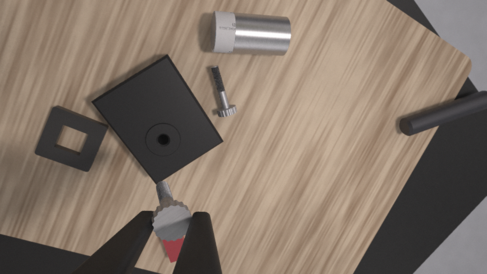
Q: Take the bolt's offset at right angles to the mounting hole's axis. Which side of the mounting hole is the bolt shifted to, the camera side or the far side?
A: The far side, 3.9 mm.
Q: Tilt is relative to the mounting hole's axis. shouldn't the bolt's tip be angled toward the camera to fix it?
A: yes
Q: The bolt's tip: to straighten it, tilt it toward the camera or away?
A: Toward, by 2°.
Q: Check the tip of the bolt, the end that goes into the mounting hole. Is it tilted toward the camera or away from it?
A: Away from it
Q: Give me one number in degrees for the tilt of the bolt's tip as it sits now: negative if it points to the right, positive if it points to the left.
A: +7°
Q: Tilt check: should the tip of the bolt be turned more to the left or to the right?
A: right
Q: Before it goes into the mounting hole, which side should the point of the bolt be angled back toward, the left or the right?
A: It should be angled back toward the right.
